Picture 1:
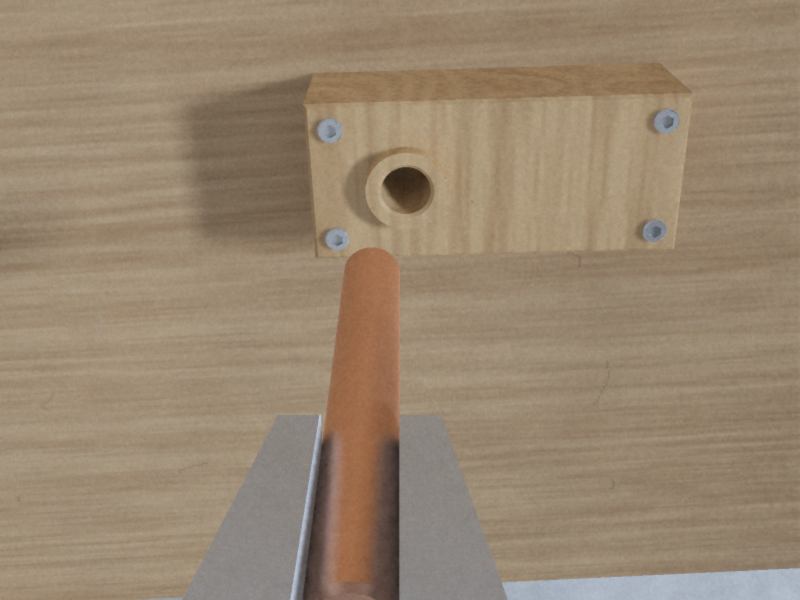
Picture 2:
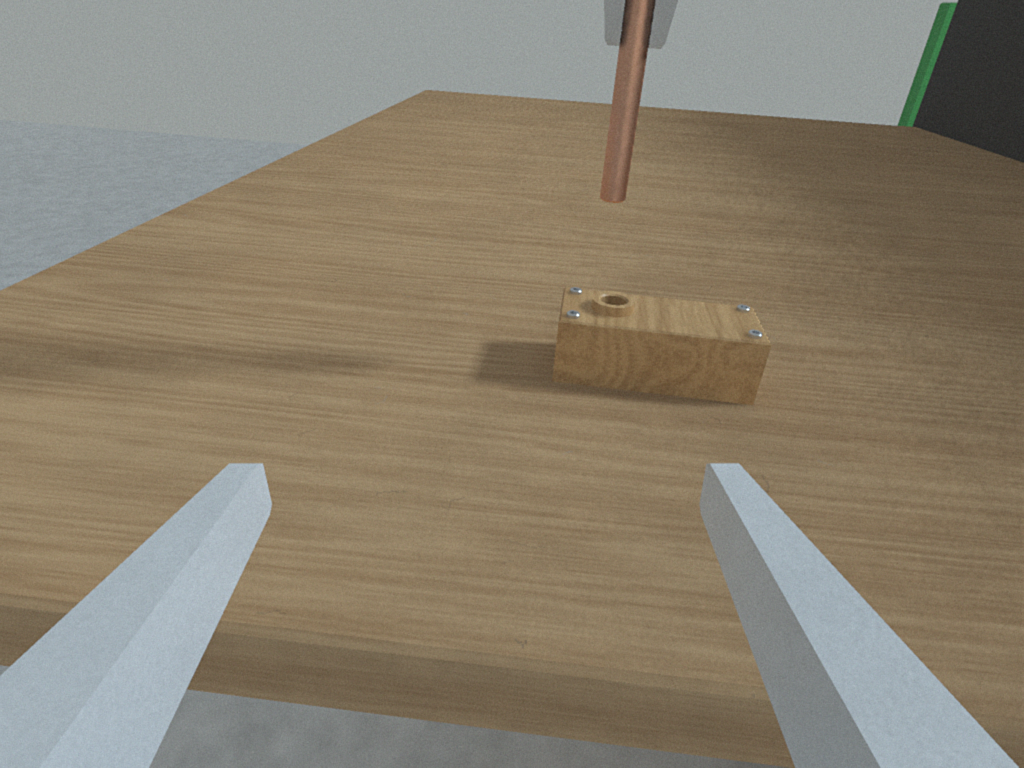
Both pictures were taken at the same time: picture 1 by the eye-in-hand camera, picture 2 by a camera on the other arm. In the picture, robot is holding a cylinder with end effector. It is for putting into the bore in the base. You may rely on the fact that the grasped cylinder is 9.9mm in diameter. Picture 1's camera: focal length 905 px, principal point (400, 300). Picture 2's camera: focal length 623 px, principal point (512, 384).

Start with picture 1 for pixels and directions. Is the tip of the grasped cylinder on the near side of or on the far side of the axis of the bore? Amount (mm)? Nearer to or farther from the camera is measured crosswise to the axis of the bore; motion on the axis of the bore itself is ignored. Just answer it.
Near side, 0.2 mm

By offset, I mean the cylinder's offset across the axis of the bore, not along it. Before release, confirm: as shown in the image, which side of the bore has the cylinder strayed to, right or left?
Left

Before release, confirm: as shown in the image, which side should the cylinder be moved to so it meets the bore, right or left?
Right

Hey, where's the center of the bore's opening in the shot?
(406, 191)

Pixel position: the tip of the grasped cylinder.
(372, 270)

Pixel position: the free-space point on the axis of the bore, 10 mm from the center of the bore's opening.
(406, 209)

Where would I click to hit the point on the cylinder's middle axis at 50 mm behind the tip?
(361, 437)

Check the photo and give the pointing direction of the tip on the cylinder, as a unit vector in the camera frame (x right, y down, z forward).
[0.00, -0.46, 0.89]

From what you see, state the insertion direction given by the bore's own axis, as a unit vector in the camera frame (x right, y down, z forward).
[0.00, -0.46, 0.89]

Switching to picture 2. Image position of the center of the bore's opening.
(613, 299)

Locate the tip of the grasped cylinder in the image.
(612, 199)

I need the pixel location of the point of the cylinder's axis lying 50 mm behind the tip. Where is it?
(632, 53)

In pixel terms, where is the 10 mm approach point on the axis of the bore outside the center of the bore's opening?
(617, 276)

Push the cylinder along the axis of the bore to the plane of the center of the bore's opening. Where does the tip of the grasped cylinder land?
(598, 297)

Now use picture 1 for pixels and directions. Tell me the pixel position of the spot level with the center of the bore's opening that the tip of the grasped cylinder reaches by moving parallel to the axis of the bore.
(377, 190)
